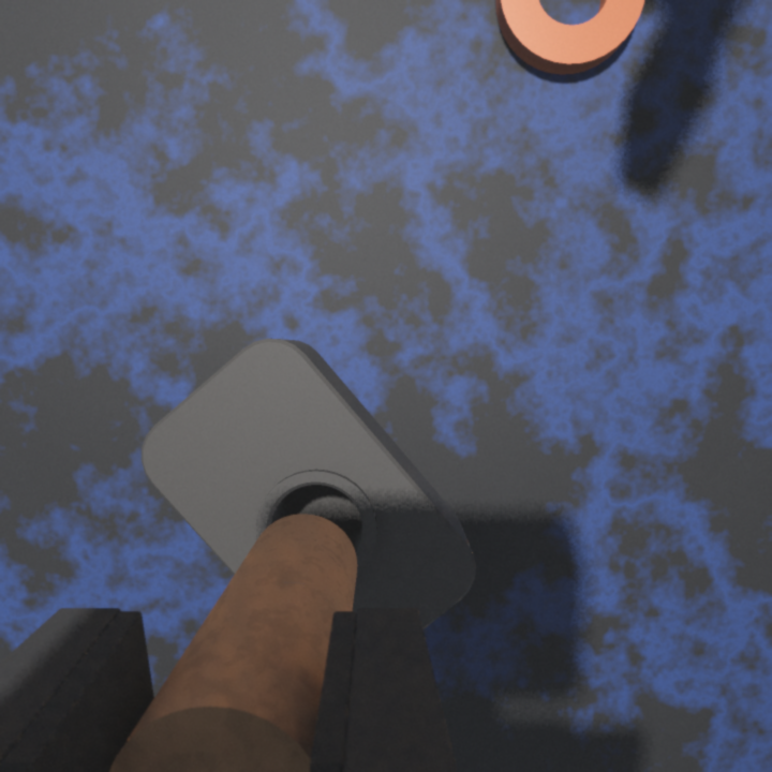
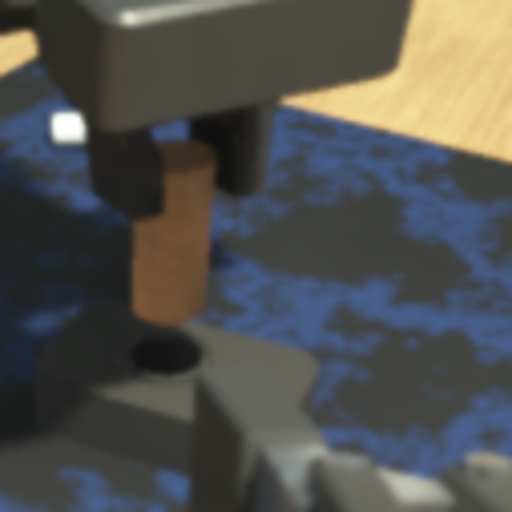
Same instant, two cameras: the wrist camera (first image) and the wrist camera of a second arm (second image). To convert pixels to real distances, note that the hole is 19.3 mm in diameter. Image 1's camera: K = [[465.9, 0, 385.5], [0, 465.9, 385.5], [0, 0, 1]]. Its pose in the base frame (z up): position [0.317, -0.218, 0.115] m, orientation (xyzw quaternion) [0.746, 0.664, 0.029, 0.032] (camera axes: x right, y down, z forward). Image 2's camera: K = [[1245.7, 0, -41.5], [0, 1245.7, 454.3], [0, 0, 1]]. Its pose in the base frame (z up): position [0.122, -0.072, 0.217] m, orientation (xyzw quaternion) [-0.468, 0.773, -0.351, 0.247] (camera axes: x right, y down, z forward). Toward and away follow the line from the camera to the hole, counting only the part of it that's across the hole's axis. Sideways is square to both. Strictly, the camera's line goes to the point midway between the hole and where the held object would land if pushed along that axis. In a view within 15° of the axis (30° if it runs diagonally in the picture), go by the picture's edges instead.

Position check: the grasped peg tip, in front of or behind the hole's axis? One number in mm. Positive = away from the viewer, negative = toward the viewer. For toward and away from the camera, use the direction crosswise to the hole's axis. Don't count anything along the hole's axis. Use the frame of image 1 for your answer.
0
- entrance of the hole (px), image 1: (316, 530)
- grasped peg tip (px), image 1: (303, 565)
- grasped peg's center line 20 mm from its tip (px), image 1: (277, 638)
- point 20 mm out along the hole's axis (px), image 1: (298, 578)
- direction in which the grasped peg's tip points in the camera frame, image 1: [0.00, -0.10, 1.00]
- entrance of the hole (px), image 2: (165, 353)
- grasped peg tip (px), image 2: (168, 305)
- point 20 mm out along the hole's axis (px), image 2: (169, 291)
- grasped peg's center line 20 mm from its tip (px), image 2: (171, 238)
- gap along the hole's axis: 16 mm
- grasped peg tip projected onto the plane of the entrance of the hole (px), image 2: (164, 354)
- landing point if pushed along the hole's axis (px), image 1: (317, 530)
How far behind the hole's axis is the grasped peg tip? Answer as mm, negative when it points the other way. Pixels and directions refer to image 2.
0
